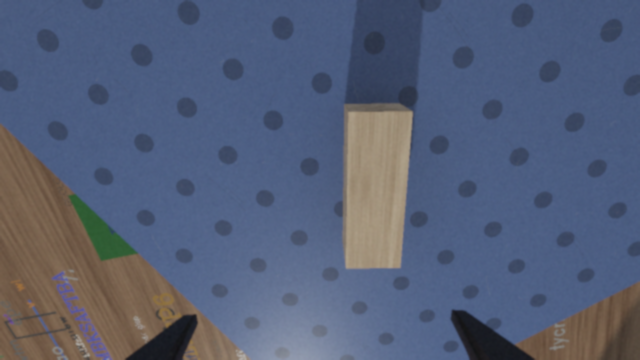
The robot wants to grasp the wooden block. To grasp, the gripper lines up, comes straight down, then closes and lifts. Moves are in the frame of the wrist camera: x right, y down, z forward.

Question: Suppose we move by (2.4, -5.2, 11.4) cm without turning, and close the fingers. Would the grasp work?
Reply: Yes.
